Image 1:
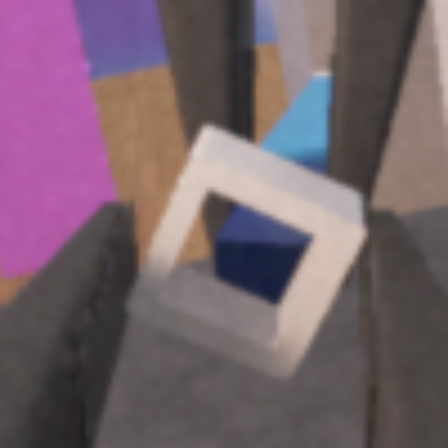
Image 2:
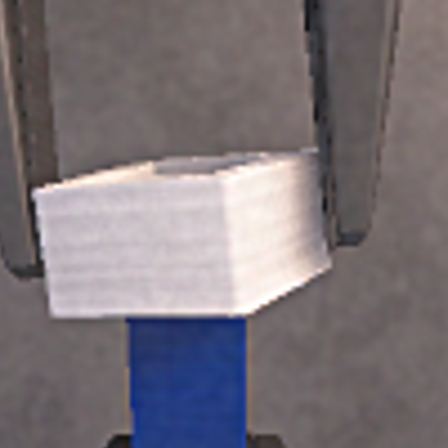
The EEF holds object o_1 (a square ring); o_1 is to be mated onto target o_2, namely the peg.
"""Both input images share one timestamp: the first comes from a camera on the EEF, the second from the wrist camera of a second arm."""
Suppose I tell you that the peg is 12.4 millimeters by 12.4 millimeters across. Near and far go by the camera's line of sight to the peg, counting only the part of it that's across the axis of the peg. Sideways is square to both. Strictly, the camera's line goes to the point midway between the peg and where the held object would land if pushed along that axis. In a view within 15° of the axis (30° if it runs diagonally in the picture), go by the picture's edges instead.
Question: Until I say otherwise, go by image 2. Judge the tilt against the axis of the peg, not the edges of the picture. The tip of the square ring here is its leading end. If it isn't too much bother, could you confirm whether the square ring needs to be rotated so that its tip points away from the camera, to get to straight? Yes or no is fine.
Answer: Yes
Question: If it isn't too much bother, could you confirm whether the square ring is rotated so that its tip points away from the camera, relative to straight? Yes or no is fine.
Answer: No
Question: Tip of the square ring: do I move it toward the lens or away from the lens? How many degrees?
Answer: Away from the lens, 4°
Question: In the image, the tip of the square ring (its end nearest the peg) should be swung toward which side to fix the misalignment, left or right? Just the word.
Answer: left
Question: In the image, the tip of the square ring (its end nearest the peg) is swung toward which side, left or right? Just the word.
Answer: right
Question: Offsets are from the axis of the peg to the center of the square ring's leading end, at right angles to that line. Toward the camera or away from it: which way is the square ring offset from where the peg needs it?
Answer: Toward
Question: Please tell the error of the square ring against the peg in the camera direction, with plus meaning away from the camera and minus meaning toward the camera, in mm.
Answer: -8 mm
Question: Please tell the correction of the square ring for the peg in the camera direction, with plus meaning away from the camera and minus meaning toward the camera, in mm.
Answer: +8 mm
